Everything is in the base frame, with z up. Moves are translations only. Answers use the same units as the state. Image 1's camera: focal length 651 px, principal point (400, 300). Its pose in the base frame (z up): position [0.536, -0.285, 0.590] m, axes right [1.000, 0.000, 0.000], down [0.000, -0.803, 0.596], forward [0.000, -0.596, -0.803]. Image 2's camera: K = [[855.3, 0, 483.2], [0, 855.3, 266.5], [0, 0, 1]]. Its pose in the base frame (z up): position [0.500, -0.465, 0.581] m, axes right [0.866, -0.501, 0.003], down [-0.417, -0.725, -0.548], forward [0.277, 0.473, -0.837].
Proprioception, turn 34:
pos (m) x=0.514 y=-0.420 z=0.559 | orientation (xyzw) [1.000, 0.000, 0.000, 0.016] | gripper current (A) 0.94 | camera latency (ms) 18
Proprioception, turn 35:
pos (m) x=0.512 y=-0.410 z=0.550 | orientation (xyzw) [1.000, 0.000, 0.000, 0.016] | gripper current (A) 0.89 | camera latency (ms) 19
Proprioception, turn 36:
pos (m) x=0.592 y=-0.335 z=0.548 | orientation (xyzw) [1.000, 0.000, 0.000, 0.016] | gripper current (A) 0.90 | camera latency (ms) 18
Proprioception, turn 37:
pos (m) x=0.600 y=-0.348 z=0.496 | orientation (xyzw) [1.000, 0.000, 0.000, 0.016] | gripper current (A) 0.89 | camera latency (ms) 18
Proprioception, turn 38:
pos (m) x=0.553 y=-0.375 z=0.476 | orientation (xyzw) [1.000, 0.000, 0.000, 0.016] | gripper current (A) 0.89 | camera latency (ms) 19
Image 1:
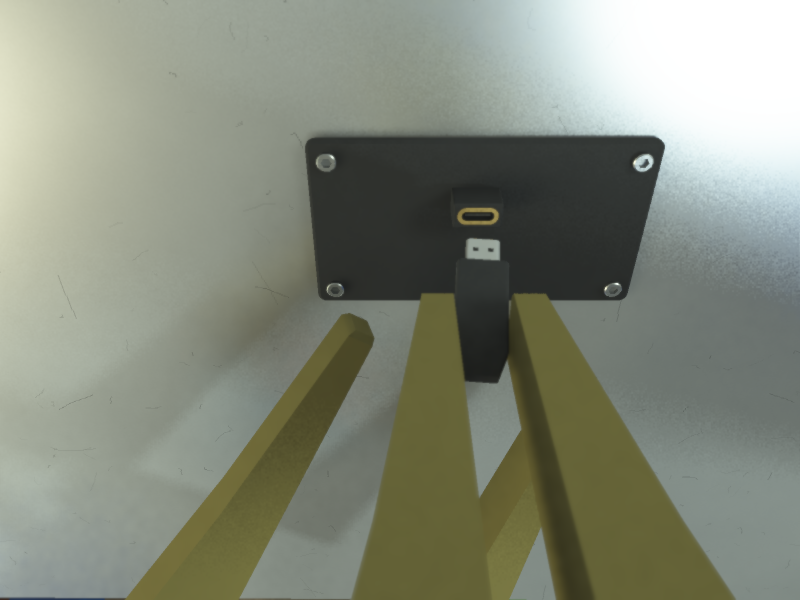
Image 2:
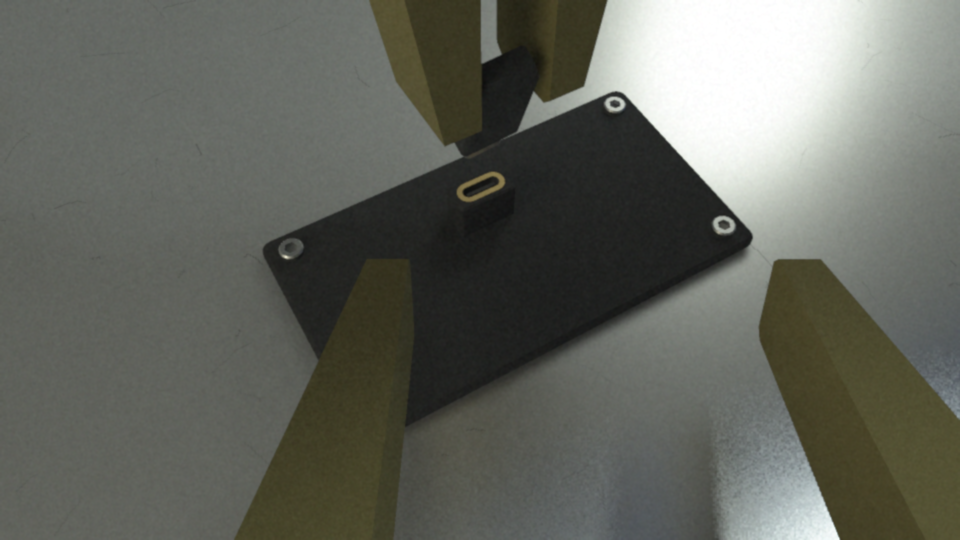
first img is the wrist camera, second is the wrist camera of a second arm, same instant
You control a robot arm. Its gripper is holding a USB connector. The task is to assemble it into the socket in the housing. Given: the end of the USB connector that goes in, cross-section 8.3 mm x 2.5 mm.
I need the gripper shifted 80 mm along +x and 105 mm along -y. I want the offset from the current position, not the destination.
x=0.080 y=-0.105 z=0.000

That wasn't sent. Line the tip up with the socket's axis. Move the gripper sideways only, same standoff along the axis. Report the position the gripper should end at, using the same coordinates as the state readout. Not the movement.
x=0.553 y=-0.375 z=0.476

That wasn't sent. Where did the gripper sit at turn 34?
x=0.514 y=-0.420 z=0.559
